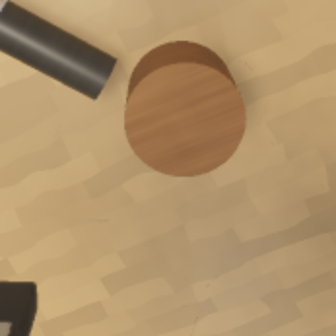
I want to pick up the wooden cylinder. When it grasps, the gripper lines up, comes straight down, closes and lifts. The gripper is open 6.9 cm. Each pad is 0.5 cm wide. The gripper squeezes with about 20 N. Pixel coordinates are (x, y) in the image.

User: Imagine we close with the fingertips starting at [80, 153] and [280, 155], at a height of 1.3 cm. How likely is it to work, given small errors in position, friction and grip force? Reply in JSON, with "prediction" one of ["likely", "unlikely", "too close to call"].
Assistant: {"prediction": "unlikely"}
